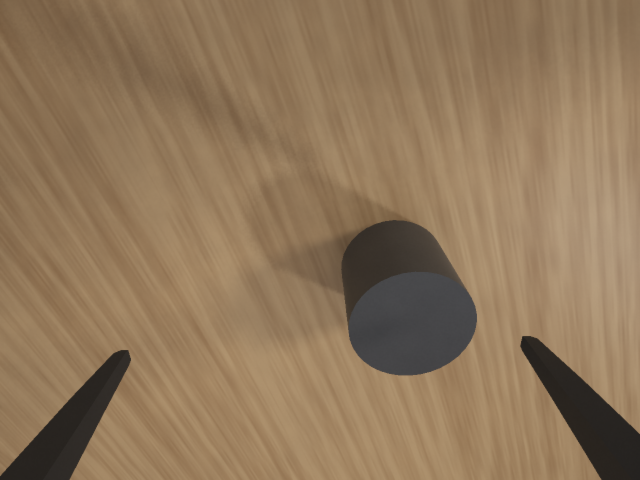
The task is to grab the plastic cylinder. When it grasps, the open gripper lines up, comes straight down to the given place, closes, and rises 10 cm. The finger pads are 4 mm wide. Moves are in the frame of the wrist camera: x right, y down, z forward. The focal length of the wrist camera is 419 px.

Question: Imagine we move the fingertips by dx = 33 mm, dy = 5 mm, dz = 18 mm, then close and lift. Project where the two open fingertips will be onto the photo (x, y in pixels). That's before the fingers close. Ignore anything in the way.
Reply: (260, 356) and (599, 344)

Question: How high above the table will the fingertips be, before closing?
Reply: 50 mm

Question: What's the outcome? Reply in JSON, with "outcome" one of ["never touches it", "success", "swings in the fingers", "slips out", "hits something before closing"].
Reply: {"outcome": "never touches it"}
